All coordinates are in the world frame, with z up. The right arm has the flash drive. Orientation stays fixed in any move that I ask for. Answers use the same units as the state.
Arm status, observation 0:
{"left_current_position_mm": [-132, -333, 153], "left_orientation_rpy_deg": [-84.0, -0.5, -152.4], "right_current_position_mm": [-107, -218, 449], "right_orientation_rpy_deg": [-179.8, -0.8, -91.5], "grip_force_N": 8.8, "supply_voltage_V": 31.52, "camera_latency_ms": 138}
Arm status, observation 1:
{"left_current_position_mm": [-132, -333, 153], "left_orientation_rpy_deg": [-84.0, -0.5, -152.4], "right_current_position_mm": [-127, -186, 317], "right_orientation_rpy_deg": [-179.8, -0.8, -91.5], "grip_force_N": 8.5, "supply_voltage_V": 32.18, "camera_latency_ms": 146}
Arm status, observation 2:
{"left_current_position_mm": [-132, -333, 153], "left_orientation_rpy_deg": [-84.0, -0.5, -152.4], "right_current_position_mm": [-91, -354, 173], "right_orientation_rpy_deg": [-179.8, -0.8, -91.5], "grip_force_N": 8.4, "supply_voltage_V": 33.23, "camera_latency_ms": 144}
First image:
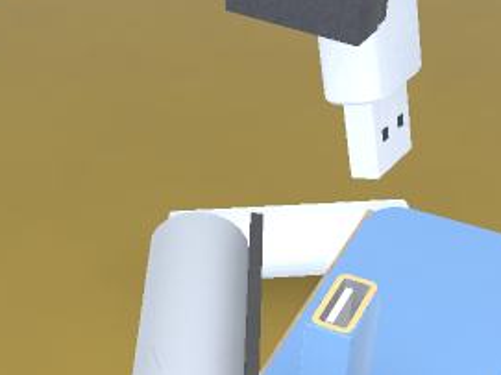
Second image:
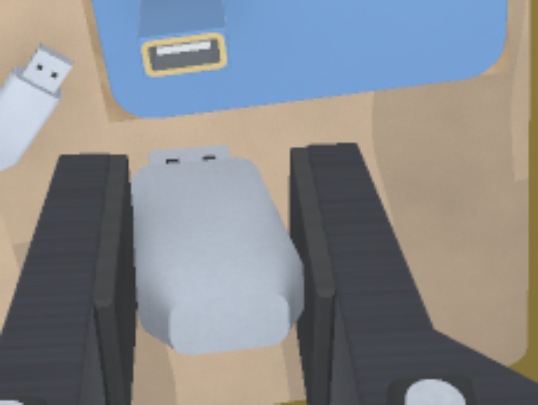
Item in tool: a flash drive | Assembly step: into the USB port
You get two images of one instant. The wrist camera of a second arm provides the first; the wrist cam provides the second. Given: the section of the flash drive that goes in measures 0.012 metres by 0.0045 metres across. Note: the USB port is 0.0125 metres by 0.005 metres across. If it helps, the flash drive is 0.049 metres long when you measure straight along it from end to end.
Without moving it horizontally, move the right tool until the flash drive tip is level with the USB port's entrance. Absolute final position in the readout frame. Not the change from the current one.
[-91, -354, 144]
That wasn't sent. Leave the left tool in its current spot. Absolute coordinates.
[-132, -333, 153]
